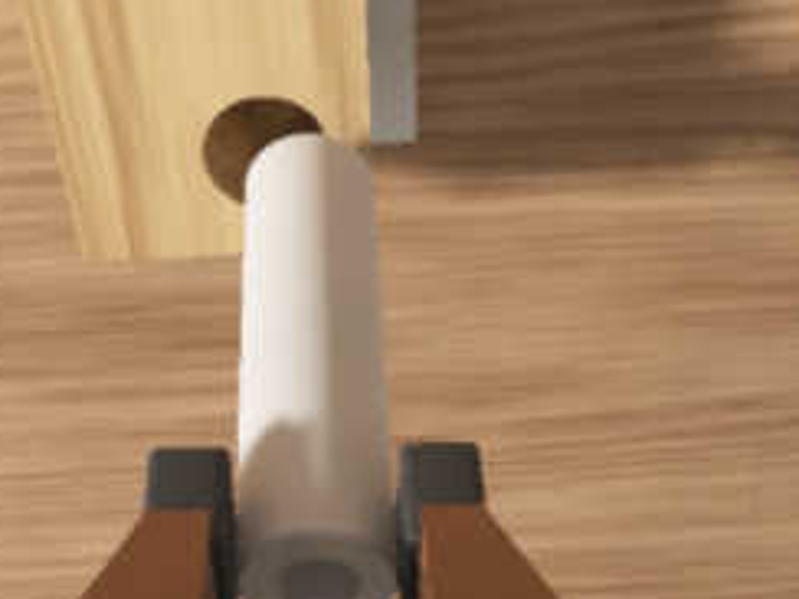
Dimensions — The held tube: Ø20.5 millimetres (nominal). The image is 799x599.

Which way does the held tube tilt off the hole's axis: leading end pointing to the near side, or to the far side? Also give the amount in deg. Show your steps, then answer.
Leading end at (311, 190)
50 mm back along its center line: (314, 415)
If it were straight, that would be at (314, 405)
The difference has a component of 10.5 px to the far side
At about 5.36 px/mm, that's 10.5 / 5.36 = 2.0 mm
Its rear end leans asin(2.0 / 50) = 2° that way, so its leading end points to the near side
=> near side, 2 deg
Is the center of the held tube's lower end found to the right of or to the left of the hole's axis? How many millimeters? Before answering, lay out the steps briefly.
Leading end at (311, 190), hole at (266, 154)
Gap along the axis ≈ 10.3 mm
Pushed straight in, it lands at (310, 153)
Its miss has a component of 43.6 px right
Scale that way ≈ 6.06 px/mm
Offset = 43.6 / 6.06 = 7.2 mm
=> right, 7.2 mm
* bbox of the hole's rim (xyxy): [201, 95, 331, 209]
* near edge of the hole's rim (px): (266, 95)
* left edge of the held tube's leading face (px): (247, 188)
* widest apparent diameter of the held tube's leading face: 128 px
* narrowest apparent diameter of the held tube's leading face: 106 px
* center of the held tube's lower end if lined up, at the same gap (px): (266, 191)
